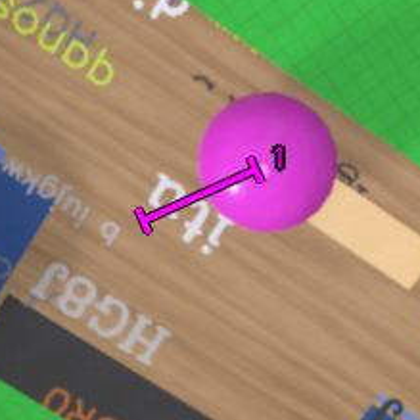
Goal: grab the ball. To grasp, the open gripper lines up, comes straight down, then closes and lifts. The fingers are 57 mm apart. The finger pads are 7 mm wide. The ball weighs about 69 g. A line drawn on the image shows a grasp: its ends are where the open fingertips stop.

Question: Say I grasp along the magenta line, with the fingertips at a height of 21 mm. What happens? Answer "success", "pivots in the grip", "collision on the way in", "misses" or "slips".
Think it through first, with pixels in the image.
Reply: Open fingertips: [143, 220] and [255, 169]
Way in: a finger hits the ball at [248, 178].
Answer: collision on the way in
